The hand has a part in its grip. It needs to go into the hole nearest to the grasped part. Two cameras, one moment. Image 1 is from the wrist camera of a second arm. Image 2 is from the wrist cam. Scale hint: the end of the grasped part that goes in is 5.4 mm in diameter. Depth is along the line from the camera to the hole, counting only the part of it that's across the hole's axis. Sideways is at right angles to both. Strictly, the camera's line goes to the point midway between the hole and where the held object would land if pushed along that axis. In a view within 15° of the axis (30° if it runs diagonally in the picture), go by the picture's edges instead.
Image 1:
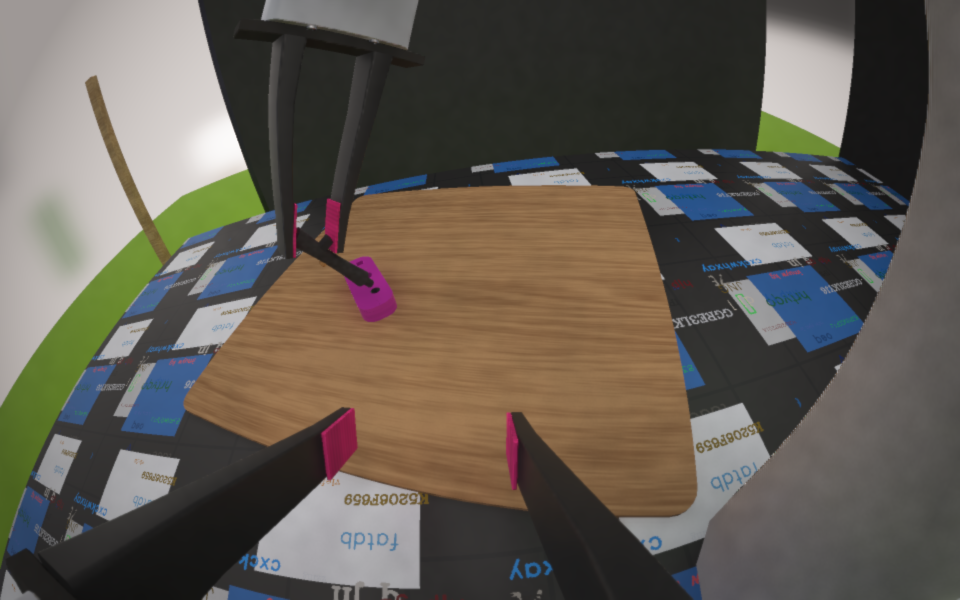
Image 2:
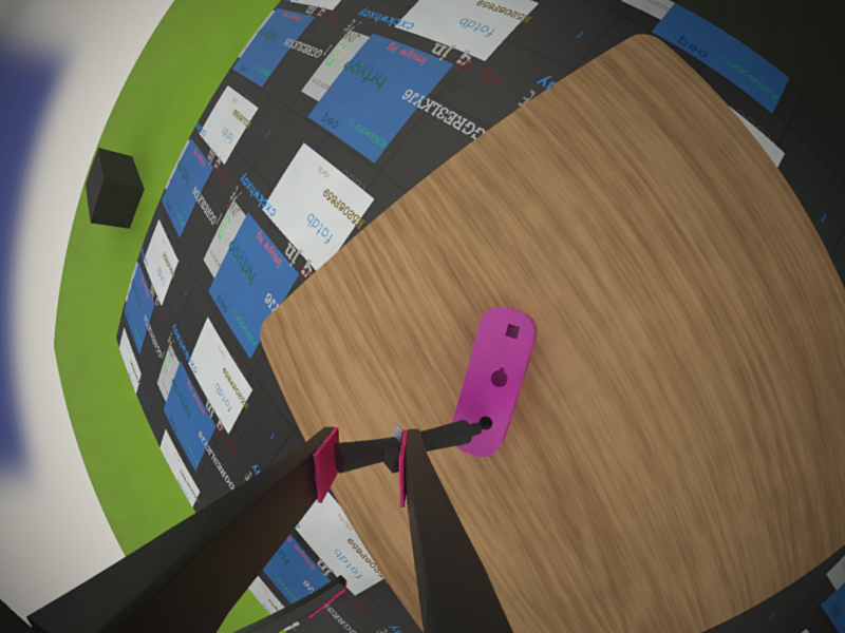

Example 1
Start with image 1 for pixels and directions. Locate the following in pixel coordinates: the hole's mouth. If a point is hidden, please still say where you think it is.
(375, 290)
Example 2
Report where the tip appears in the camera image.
(371, 284)
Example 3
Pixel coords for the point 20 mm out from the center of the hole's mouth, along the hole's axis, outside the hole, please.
(365, 264)
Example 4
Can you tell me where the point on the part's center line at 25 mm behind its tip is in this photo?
(342, 266)
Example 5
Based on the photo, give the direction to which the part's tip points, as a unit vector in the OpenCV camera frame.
[0.47, 0.38, 0.79]
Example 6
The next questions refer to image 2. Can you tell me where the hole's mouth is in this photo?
(485, 423)
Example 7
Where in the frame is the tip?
(478, 428)
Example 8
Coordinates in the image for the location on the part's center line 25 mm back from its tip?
(428, 440)
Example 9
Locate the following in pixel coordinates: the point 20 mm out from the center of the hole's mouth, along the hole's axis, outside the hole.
(471, 437)
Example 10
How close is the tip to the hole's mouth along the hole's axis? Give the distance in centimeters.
0.63 cm
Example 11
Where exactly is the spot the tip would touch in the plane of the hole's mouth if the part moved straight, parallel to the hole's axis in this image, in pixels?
(482, 424)
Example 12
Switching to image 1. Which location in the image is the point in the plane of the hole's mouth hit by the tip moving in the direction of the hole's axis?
(374, 291)
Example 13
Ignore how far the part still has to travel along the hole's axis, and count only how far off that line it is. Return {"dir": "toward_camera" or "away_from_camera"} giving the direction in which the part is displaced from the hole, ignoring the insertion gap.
{"dir": "toward_camera"}
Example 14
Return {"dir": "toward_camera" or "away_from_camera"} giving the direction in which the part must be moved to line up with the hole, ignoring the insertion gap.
{"dir": "away_from_camera"}
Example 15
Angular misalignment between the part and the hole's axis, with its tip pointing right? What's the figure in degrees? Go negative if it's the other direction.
+29
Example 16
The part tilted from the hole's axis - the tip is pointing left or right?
Right
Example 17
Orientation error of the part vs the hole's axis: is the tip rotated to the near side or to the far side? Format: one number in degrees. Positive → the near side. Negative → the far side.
-11
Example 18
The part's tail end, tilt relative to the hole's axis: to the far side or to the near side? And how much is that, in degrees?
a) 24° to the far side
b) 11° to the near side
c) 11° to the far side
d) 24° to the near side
b
